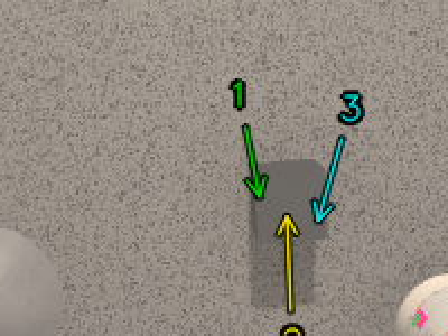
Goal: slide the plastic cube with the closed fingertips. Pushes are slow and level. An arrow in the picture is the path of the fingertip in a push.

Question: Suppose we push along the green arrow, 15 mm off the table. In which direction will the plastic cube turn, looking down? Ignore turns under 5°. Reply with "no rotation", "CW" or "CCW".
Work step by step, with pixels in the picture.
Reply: The push goes from [245, 126] to [259, 196].
In the picture, it goes mostly down.
The center of mass is at [287, 199].
The push's line passes left of the center of mass.
Pushing down, left of the center of mass, turns it counterclockwise.
Answer: CCW
